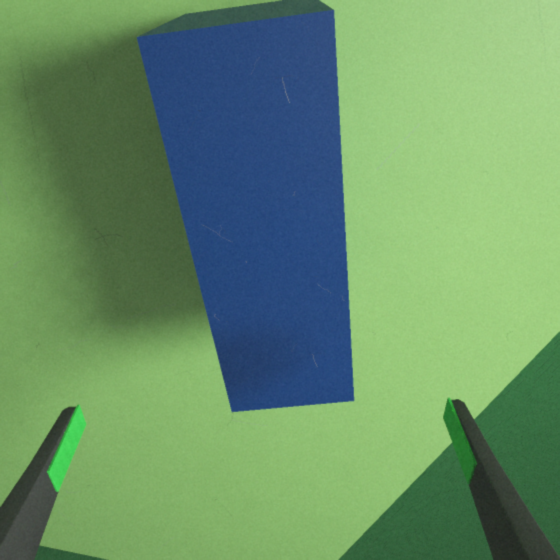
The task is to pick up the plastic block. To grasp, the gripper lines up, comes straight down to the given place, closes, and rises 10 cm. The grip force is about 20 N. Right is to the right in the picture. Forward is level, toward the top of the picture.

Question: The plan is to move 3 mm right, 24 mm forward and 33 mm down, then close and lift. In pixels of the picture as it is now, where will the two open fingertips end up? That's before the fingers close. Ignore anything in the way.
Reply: (111, 270) and (435, 264)

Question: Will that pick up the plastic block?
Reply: No.

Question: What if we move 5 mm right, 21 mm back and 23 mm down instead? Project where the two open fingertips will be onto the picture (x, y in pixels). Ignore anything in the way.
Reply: (137, 403) and (428, 398)

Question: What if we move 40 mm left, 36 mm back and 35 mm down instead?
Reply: (26, 410) and (288, 405)

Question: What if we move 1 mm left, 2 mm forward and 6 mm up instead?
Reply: (70, 426) and (450, 419)

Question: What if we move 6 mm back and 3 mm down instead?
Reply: (91, 422) and (437, 416)

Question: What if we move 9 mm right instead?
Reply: (119, 414) and (480, 407)

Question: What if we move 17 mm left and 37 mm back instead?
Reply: (54, 497) and (367, 491)

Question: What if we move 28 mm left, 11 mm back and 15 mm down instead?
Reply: (14, 400) and (330, 394)

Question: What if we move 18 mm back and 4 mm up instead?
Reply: (92, 470) and (437, 463)
